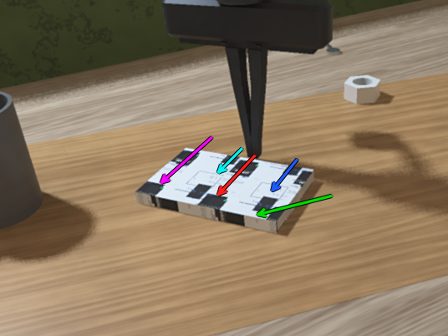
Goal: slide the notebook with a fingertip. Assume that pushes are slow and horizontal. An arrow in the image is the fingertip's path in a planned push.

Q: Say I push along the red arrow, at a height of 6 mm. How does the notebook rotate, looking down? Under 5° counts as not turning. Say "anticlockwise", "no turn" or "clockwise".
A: no turn
